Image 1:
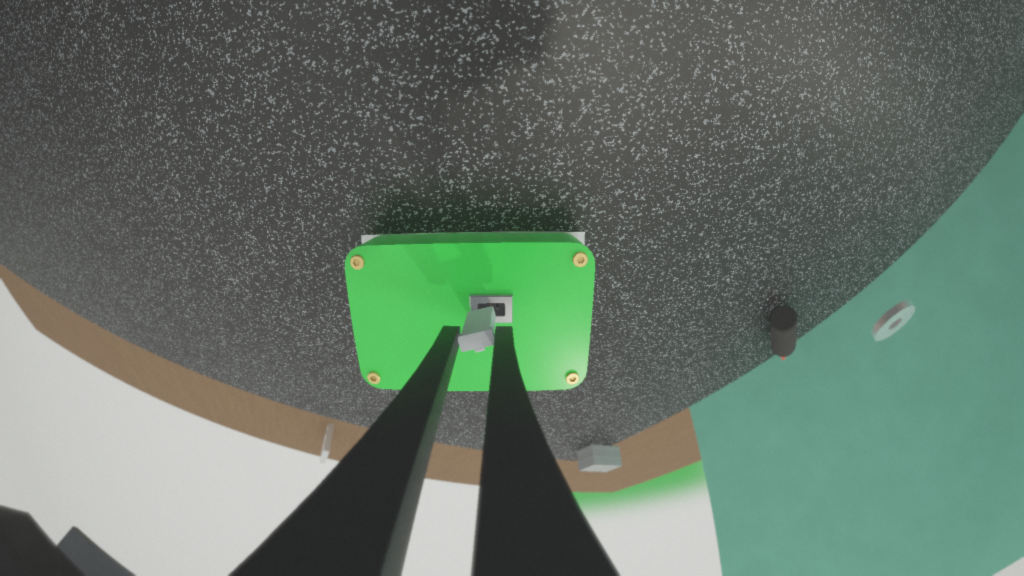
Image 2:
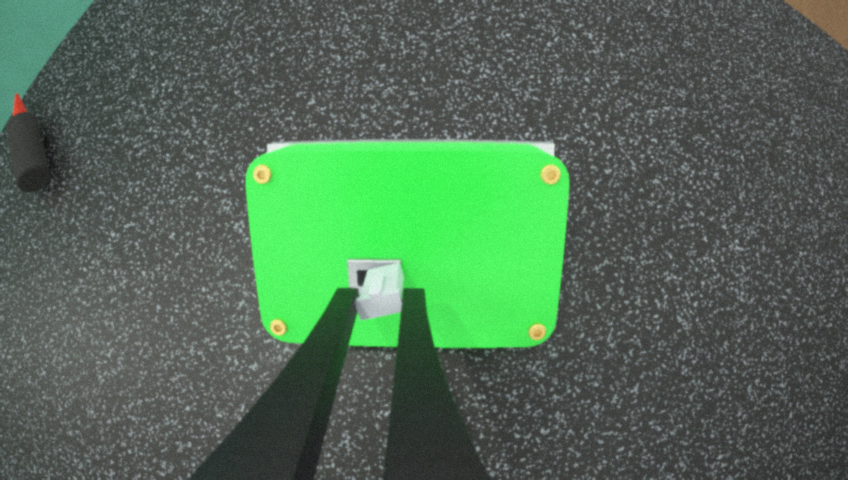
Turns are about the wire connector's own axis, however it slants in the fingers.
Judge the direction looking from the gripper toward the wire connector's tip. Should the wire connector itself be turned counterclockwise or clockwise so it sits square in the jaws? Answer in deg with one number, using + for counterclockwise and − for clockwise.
-14
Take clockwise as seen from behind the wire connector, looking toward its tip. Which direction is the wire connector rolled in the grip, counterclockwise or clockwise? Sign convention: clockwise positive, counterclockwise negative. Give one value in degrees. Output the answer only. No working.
-14
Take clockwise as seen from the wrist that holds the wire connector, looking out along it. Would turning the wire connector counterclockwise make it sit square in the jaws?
no
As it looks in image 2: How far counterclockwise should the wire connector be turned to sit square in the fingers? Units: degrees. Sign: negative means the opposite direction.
-14
